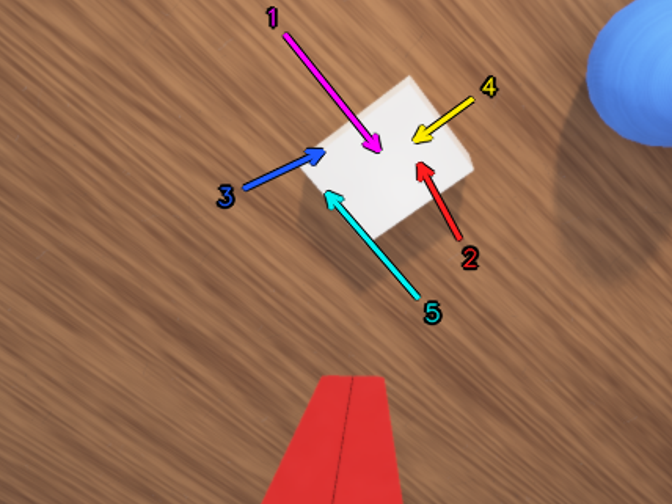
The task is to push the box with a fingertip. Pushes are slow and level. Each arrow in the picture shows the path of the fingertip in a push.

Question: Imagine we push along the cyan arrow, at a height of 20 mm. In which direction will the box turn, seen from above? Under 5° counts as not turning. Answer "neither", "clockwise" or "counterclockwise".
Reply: clockwise
